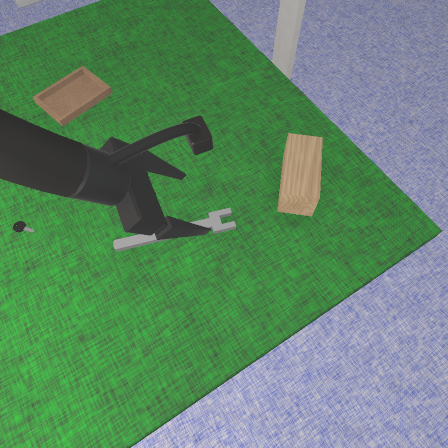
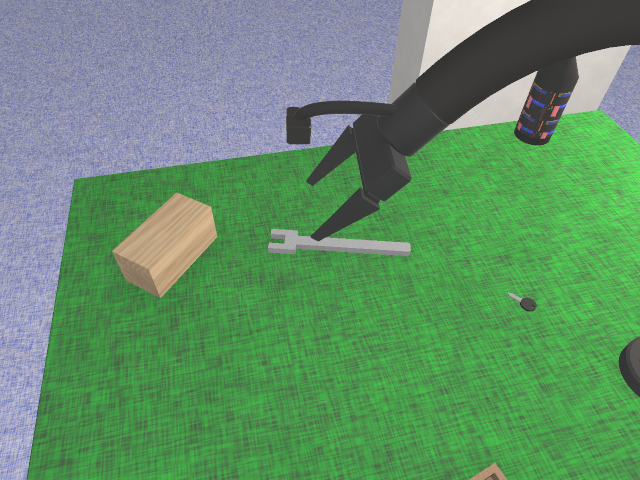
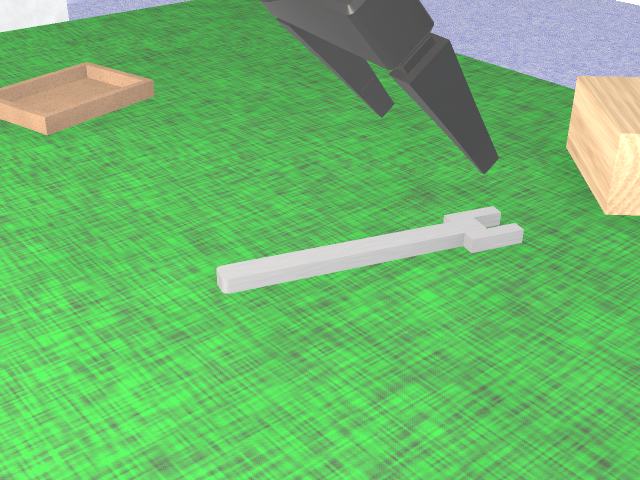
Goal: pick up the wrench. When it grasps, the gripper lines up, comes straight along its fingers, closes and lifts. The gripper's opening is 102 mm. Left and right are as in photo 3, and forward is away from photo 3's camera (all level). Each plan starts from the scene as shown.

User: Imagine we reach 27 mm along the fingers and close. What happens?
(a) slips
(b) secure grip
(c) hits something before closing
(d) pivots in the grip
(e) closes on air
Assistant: e

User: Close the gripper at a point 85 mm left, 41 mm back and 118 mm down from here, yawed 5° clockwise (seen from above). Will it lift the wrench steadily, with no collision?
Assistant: No.

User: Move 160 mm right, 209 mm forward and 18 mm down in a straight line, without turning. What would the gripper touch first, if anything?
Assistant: The block

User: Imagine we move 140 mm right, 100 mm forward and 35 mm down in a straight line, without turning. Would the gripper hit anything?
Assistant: Yes.

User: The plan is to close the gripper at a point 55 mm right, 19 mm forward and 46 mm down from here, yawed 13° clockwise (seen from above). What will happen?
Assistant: The fingers miss it, and close on air.
